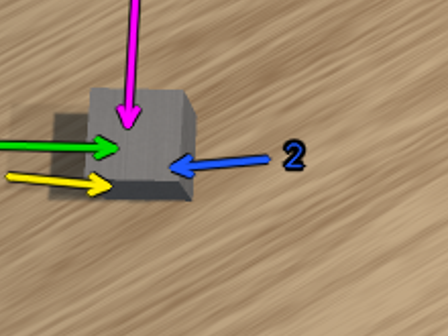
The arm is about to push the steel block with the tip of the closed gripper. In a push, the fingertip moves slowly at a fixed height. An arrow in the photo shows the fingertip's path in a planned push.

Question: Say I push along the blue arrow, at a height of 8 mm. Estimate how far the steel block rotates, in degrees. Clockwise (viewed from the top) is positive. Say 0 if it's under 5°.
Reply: 15
